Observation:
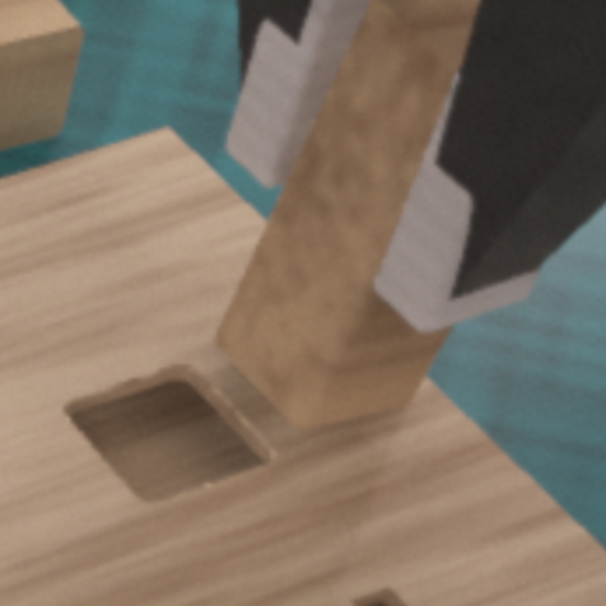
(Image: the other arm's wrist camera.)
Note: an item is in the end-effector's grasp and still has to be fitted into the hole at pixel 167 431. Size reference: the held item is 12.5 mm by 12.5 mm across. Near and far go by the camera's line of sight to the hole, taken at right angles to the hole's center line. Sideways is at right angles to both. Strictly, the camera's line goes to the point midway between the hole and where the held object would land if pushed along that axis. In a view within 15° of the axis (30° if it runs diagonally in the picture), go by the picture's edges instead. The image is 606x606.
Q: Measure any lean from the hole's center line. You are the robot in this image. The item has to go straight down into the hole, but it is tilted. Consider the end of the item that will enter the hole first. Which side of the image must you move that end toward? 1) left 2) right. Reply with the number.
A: 2

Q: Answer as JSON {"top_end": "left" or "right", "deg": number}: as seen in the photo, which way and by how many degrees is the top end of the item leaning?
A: {"top_end": "right", "deg": 6.0}

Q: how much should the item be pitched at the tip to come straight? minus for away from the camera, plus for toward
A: -6.1°

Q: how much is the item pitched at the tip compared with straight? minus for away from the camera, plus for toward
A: +6.1°

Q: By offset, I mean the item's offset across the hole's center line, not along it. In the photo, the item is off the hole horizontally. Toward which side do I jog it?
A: The left side

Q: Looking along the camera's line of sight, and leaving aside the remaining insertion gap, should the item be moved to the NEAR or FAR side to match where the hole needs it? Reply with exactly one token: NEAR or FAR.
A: NEAR

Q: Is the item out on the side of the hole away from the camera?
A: Yes
